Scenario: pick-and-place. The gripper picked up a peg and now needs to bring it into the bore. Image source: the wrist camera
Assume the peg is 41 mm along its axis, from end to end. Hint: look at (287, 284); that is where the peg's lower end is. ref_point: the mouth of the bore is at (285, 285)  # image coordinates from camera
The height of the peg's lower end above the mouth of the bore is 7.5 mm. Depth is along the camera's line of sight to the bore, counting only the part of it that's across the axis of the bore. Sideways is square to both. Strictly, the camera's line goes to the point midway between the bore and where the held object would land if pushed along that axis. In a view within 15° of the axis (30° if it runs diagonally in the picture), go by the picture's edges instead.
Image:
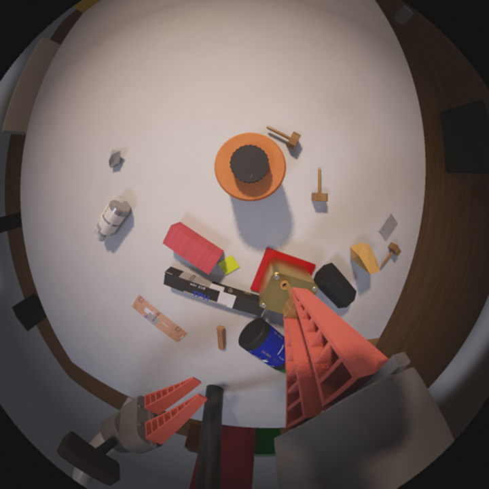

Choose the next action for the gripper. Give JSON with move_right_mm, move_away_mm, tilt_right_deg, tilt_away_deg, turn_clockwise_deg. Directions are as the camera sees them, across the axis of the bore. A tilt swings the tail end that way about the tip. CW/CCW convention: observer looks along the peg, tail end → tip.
{"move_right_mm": -2.7, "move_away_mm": 5.1, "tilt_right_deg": -2, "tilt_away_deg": -7, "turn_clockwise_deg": 0}
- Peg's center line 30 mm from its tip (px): (294, 303)
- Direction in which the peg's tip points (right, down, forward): [0.00, -0.34, 0.94]
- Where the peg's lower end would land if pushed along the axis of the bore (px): (286, 280)
